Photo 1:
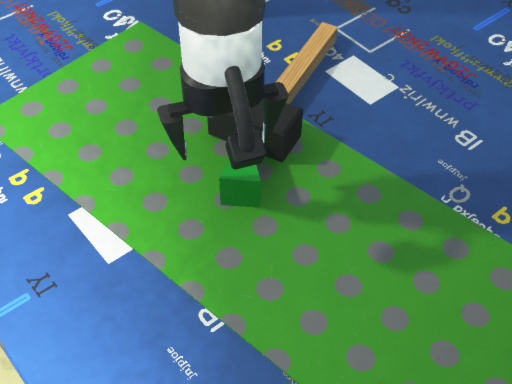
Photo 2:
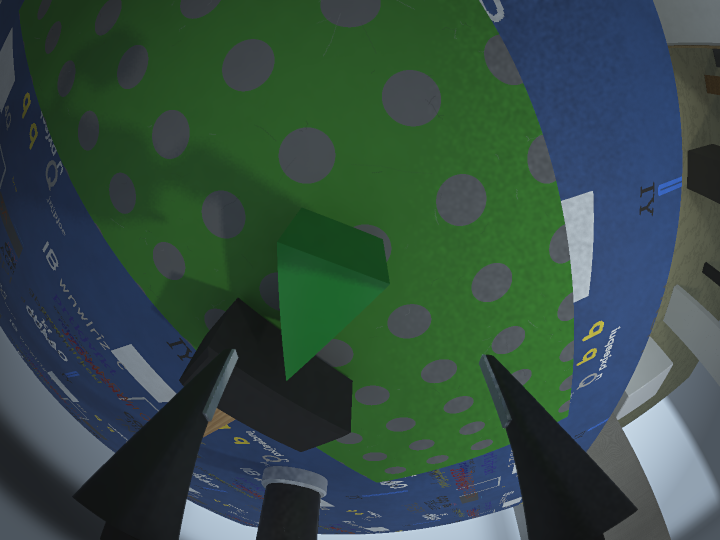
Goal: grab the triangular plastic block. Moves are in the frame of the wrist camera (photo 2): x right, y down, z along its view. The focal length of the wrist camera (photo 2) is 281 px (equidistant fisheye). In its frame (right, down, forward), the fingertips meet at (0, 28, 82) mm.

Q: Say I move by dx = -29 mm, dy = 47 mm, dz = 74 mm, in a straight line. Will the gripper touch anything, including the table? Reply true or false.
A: true

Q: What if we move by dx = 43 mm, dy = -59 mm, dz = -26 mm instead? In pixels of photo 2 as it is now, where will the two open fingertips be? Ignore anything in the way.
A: (375, 127) and (624, 174)

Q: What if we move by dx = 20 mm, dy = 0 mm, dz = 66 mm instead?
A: (323, 320) and (465, 321)

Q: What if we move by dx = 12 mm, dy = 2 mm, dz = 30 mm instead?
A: (292, 340) and (475, 341)

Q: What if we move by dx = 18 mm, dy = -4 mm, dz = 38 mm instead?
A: (309, 321) and (481, 322)
